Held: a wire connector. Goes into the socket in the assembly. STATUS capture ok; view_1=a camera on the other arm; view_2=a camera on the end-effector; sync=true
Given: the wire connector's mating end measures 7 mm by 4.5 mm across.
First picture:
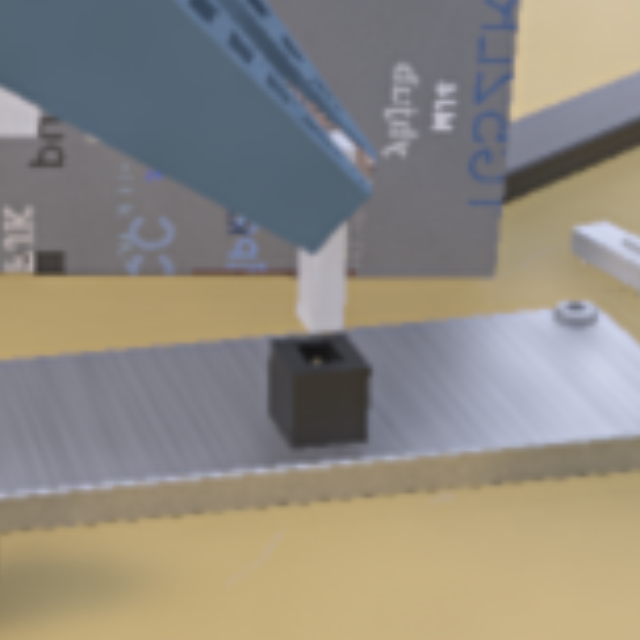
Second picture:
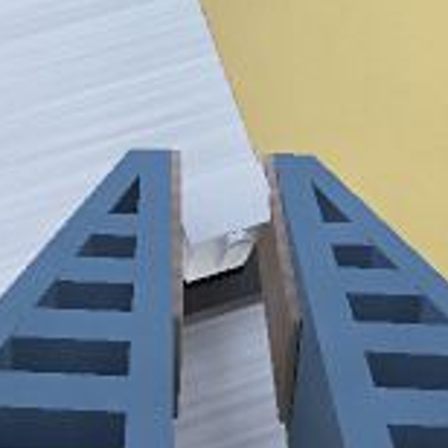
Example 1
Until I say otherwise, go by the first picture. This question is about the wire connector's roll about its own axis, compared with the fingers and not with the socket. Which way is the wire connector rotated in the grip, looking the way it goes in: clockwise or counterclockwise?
counterclockwise
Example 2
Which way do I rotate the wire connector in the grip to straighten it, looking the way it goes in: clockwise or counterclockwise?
clockwise
